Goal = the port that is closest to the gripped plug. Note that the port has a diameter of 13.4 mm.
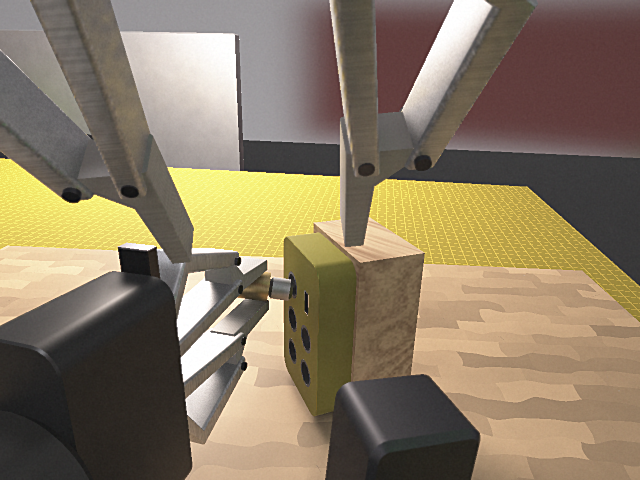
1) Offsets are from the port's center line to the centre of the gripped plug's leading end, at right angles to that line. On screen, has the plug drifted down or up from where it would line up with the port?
Down
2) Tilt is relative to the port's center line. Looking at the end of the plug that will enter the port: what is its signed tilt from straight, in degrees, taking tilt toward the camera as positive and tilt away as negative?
12°
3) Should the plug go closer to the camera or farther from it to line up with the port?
Farther
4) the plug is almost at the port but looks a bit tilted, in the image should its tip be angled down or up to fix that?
its tip should be angled up.
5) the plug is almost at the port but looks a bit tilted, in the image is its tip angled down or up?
its tip is angled down.
